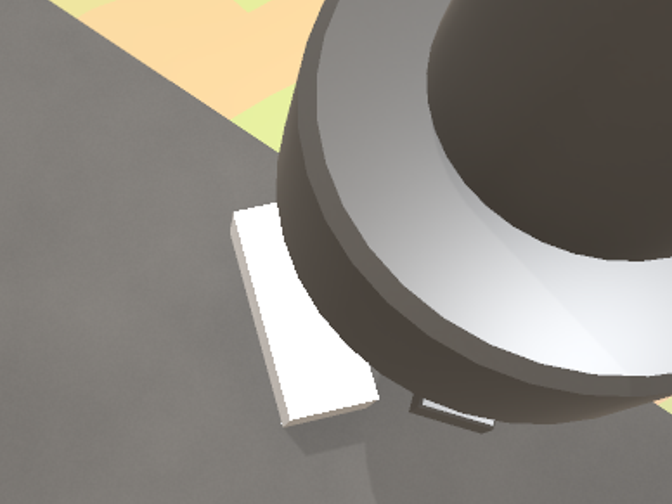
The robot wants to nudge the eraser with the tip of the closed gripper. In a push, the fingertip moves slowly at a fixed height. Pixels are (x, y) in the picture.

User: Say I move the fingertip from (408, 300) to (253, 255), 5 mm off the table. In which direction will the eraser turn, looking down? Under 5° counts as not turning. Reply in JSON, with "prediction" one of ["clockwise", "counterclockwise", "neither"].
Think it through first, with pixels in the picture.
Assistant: In the picture, it goes mostly left.
The center of mass is at (299, 310).
The push's line passes above the center of mass.
Pushing left, above the center of mass, turns it counterclockwise.
Answer: {"prediction": "counterclockwise"}
